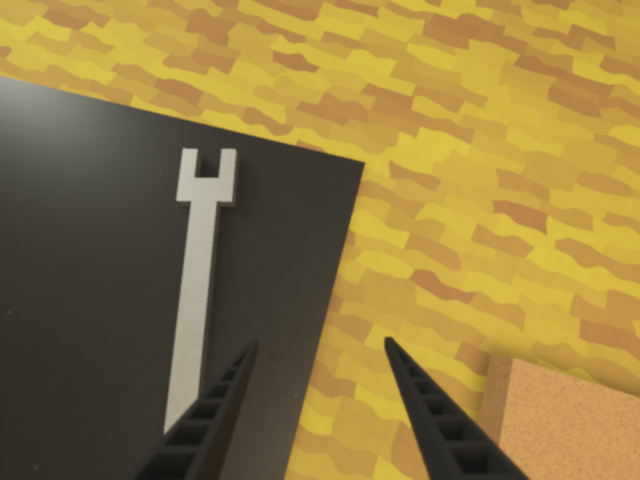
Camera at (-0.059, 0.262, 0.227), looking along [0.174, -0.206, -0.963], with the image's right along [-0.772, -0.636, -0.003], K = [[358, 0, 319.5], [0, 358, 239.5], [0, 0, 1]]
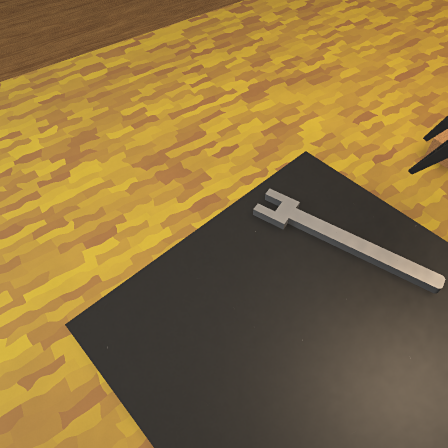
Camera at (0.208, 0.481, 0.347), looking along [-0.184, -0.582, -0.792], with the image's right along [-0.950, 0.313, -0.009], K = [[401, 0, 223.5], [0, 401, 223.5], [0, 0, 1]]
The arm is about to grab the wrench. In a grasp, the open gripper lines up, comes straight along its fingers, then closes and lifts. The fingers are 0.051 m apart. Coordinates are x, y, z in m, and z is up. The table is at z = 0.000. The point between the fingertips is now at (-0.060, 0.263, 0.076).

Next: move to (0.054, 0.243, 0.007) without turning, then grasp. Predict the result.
It's held firmly, and lifts cleanly.
